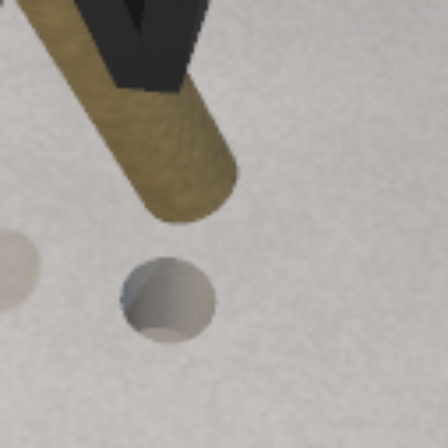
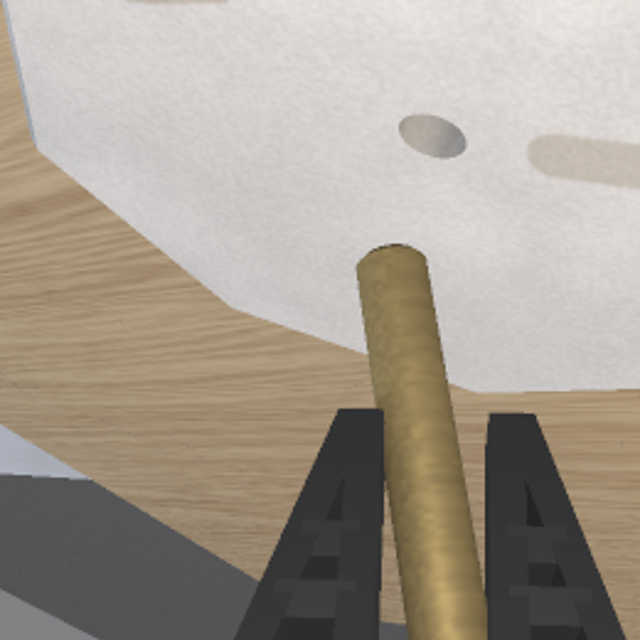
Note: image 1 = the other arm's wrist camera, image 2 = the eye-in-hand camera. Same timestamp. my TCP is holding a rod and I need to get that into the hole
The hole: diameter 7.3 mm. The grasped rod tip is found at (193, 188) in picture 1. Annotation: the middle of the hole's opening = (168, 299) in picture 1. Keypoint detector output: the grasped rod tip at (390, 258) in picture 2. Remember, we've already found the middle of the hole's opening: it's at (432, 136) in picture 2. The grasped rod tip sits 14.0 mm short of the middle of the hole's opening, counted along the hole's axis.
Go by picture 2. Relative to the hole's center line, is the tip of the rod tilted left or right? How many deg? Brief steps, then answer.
Tip at (390, 258)
30 mm back along its center line: (436, 552)
If it were straight, that would be at (290, 540)
The difference has a component of 141.6 px right
At about 11.36 px/mm, that's 141.6 / 11.36 = 12.5 mm
Its tail end leans asin(12.5 / 30) = 25° that way, so its tip points left
=> 25 degrees left
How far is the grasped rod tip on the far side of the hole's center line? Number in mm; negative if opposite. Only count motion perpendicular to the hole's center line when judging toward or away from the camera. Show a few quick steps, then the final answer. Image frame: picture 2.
Picture 2: tip at (390, 258), hole at (432, 136)
Picture 1: tip at (193, 188), hole at (168, 299)
Let g be the gap along the axis, d the offset away from picture 2's camera, and s the offset to the right in picture 2
s ≈ 0.1 mm
In picture 2 it looks 12.7 mm out along the axis: 0.82 g + 0.57 d = 12.7
In picture 1 it looks 8.0 mm out along the axis: 0.44 g + 0.85 d + 0.3 s = 8.0
Solving: g = 14.0 mm, d = 2.1 mm
=> 2.1
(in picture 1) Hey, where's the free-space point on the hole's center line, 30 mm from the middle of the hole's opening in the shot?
(198, 87)
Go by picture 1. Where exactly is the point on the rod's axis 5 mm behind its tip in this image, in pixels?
(168, 146)
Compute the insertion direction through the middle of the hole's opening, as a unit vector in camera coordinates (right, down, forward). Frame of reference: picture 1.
[-0.03, 0.49, 0.87]
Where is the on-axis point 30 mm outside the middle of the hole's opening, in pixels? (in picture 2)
(342, 391)
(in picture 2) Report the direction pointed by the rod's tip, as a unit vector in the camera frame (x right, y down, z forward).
[-0.14, -0.87, 0.48]
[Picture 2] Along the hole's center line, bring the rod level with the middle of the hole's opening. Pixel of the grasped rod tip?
(429, 147)
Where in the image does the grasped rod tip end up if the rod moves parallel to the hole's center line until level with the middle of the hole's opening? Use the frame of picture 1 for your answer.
(179, 278)
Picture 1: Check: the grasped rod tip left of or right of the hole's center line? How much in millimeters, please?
0.6 mm right
